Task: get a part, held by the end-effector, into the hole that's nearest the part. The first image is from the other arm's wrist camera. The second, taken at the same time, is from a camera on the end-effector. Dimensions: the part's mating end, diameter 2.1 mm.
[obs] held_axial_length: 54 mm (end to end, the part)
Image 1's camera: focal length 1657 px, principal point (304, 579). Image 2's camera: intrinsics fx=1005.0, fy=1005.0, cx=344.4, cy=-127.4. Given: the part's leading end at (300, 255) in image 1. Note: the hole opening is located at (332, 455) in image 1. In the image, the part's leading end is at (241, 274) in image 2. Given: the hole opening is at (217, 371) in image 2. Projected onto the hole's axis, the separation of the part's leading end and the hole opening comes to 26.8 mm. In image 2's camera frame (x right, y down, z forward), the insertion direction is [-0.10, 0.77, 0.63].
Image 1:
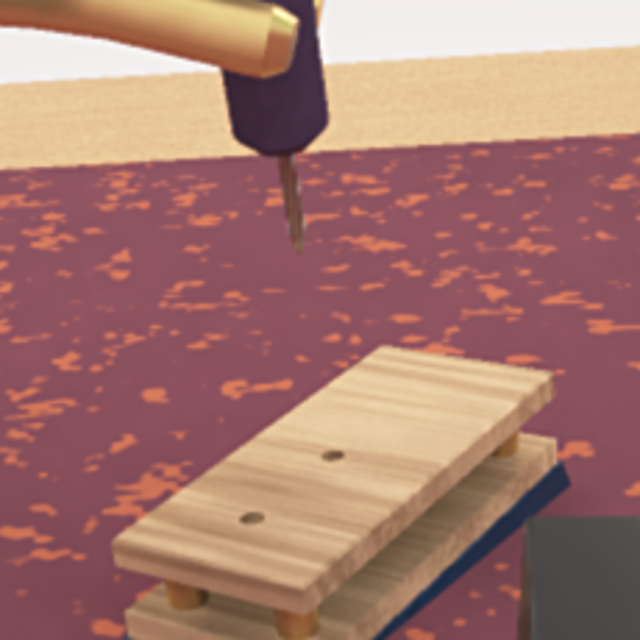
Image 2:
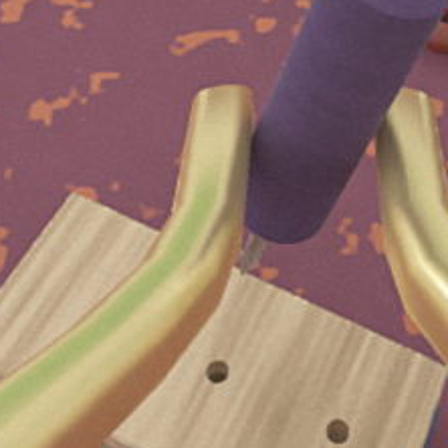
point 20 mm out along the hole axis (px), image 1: (316, 303)
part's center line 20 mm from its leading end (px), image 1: (275, 93)
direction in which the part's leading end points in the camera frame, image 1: [0.13, 0.72, 0.68]
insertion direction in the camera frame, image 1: [0.10, 0.86, 0.50]
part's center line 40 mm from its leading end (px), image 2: (351, 56)
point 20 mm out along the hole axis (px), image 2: (220, 296)
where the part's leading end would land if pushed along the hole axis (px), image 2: (235, 378)
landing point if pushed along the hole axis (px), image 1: (323, 464)
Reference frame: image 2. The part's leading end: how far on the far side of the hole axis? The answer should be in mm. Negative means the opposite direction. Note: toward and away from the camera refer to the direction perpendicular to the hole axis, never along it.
-1
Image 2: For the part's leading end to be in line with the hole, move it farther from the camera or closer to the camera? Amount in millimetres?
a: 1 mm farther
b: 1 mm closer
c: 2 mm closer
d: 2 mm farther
a
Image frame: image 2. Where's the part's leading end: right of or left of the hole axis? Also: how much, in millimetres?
right, 2 mm
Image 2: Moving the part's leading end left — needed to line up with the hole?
yes
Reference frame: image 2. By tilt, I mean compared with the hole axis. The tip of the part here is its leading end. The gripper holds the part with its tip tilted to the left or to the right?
The tip is tilted to the left.
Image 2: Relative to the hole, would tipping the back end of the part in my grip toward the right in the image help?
No
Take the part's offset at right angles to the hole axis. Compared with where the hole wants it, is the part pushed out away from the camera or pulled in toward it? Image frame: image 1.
Pulled in
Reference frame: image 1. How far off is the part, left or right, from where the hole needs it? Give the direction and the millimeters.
1 mm left
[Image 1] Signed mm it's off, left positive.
1 mm
